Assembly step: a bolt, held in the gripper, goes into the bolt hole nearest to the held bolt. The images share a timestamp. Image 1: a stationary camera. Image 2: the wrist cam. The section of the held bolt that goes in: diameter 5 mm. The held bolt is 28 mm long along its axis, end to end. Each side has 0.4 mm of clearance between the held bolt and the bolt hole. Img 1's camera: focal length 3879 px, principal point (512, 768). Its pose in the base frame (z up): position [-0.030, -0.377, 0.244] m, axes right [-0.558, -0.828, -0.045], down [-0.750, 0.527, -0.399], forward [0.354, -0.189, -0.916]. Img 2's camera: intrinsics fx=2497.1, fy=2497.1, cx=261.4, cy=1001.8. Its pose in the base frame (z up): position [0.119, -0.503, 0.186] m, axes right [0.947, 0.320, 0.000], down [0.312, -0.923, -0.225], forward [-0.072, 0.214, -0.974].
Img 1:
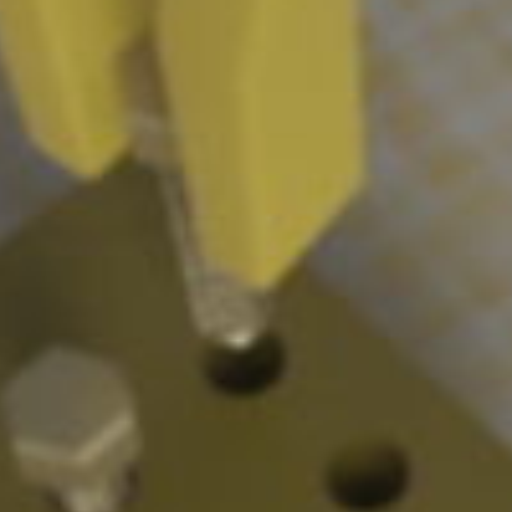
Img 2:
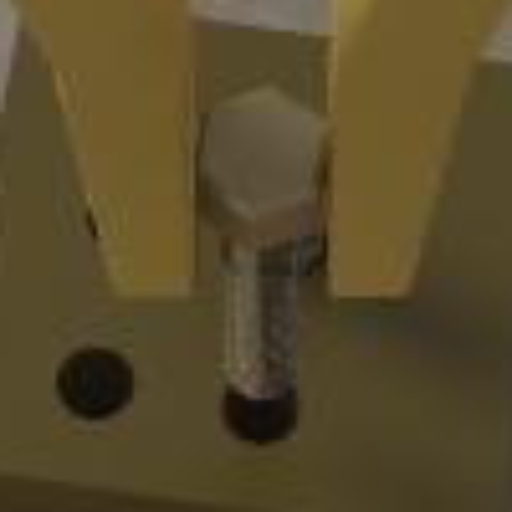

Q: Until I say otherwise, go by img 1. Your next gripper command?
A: It's lined up and straight, so push it straight in.
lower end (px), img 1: (231, 312)
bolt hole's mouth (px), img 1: (243, 359)
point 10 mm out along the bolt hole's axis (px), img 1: (226, 282)
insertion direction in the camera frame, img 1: [0.05, 0.40, 0.92]
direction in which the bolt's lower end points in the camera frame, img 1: [0.04, 0.40, 0.92]
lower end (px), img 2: (263, 369)
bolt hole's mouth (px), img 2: (261, 407)
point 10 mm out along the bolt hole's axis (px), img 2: (261, 341)
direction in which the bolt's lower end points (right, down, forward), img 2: [0.01, 0.22, 0.97]
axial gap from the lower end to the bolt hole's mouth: 6.0 mm
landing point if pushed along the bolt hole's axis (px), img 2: (263, 408)
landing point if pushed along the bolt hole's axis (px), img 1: (241, 358)
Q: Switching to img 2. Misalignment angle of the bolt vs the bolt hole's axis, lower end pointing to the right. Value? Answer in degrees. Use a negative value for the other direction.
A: 0
